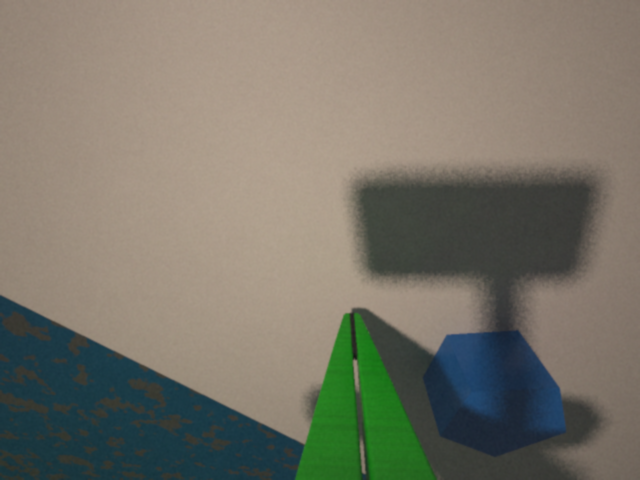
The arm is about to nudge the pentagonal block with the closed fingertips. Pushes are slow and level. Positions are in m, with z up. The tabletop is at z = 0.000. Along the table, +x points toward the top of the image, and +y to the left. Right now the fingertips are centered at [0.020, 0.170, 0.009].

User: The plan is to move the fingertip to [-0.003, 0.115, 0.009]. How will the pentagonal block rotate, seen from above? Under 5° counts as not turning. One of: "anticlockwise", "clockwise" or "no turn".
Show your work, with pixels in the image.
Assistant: The push goes from [351, 316] to [473, 357].
In the image, it goes mostly right.
The center of mass is at [489, 390]. Projected to the push's height, it's at [484, 380].
The push's line passes above the center of mass.
Pushing right, above the center of mass, turns it clockwise.
Answer: clockwise
